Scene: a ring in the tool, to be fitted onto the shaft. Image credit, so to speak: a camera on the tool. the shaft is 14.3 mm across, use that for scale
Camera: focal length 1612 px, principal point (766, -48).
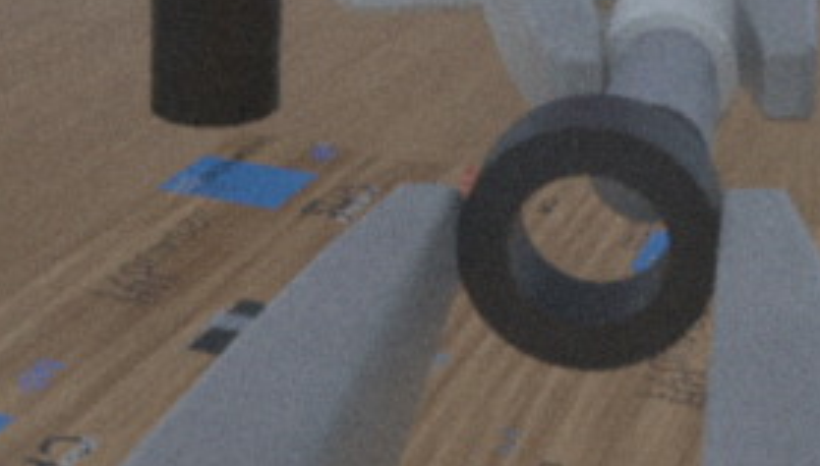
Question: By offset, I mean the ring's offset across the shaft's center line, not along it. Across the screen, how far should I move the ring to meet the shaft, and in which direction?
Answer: 4.2 mm to the right
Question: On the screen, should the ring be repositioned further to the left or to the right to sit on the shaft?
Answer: It should be repositioned further to the right.
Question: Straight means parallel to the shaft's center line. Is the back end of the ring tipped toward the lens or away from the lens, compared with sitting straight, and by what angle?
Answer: Away from the lens, 4°
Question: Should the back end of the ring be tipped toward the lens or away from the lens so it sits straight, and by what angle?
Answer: Toward the lens, 4°
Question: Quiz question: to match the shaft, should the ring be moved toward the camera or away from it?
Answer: Toward it
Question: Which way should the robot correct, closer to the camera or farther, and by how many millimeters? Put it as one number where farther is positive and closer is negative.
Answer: -6.1 mm
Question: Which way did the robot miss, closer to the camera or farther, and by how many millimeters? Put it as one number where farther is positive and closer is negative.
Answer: +6.1 mm
